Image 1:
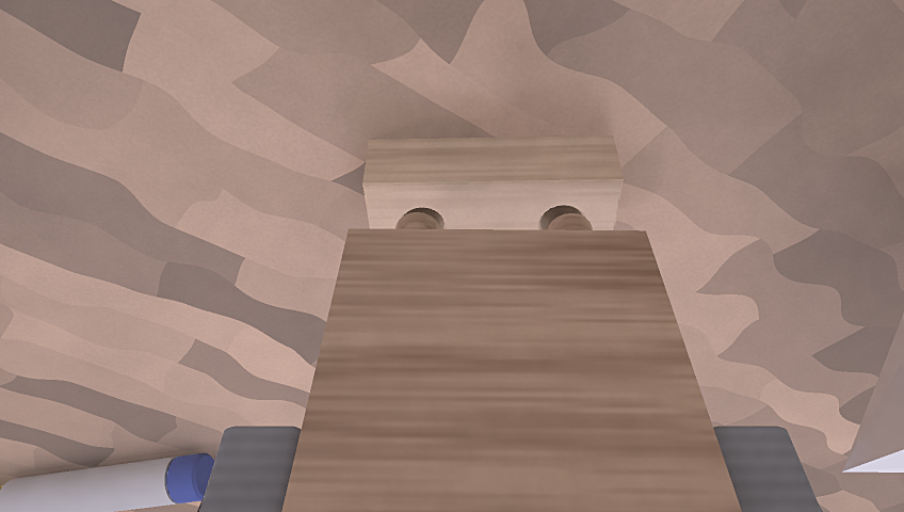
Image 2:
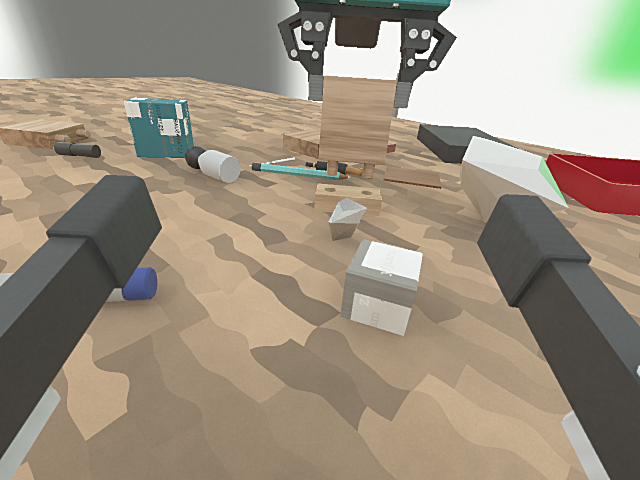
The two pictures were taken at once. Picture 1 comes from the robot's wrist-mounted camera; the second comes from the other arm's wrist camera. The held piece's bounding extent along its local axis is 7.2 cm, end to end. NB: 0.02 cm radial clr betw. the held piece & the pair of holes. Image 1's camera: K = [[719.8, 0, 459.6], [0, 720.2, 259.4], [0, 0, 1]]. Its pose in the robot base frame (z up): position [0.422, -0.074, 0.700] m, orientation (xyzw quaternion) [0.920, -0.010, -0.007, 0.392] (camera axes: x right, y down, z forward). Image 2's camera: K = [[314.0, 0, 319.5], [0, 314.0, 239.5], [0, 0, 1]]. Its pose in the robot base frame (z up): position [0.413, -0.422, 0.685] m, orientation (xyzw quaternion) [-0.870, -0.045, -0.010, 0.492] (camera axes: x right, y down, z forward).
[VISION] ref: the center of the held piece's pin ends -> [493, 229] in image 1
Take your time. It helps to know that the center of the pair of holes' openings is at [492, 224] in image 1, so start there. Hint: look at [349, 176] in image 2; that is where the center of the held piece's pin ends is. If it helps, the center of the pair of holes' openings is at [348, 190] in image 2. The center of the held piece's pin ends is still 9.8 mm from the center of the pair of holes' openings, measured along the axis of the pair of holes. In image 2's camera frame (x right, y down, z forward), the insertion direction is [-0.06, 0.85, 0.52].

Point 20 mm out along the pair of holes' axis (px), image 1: [494, 294]
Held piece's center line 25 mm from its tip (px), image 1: [497, 314]
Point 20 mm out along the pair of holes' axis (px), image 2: [351, 167]
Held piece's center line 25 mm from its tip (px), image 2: [353, 144]
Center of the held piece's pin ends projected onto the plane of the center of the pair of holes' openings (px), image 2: [348, 187]
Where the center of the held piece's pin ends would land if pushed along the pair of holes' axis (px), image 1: [492, 196]

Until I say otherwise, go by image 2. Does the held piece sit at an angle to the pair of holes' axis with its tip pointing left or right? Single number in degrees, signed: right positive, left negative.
1

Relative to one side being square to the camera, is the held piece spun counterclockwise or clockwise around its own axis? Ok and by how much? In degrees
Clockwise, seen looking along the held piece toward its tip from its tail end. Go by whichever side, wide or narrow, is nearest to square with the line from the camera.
1 deg counterclockwise

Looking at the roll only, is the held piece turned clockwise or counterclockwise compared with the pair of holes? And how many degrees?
1 deg clockwise

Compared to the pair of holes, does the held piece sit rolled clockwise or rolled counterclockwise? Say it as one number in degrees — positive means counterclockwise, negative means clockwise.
-1

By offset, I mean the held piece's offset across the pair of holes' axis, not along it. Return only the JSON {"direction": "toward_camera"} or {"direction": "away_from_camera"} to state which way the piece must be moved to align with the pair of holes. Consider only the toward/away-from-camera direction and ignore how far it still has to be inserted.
{"direction": "toward_camera"}

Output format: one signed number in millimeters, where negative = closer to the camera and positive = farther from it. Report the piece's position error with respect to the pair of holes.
7.6

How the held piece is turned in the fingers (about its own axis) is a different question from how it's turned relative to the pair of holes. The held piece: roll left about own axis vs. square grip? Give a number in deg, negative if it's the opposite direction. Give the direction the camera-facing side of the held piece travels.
0

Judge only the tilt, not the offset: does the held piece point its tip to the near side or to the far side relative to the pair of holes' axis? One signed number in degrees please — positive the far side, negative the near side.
-9

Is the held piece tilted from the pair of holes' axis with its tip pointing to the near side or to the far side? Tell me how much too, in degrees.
9 deg to the near side
